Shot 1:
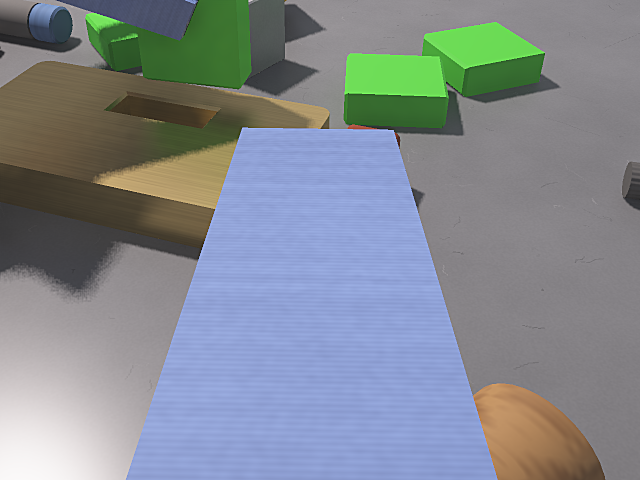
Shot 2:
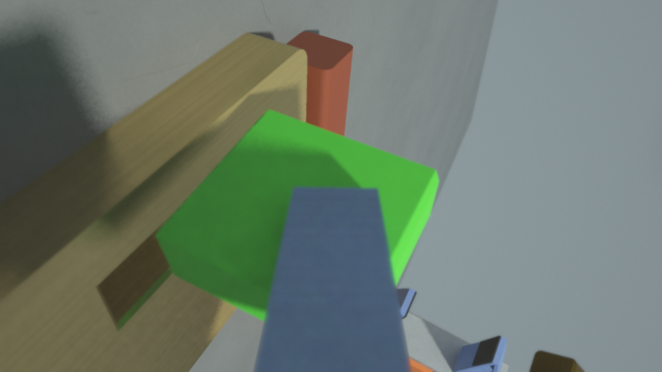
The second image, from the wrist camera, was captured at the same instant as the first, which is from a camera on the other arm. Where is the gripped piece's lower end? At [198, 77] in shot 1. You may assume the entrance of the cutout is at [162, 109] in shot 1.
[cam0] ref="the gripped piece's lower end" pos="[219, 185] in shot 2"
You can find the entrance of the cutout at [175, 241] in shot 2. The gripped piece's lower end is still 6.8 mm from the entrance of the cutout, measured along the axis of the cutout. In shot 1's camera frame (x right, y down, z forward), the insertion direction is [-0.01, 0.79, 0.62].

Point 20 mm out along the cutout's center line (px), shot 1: [155, 52]
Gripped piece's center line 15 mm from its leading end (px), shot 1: [194, 35]
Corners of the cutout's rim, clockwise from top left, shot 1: [107, 109], [127, 92], [217, 108], [200, 126]
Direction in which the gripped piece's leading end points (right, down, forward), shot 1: [-0.01, 0.79, 0.62]
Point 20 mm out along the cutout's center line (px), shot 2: [259, 282]
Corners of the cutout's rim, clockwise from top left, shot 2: [102, 286], [223, 168], [228, 209], [120, 325]
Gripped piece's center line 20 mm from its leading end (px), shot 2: [311, 225]
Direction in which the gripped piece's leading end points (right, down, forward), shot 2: [-0.89, -0.35, 0.29]
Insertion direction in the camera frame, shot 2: [-0.89, -0.35, 0.29]
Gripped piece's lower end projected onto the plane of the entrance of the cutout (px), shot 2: [190, 173]
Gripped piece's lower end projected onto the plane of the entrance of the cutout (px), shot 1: [199, 95]
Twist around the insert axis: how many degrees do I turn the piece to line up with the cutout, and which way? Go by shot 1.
7°, clockwise
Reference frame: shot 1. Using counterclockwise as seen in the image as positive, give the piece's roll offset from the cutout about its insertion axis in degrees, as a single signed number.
7
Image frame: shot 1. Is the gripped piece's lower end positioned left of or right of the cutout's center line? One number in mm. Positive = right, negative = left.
+12.9
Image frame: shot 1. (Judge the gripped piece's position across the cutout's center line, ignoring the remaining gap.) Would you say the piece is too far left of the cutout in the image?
No
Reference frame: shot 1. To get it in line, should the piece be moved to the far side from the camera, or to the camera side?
To the camera side, 7.4 mm.
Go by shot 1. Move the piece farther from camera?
No
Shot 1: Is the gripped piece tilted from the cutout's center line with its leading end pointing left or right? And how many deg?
0 deg
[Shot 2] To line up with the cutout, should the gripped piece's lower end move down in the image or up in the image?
Down
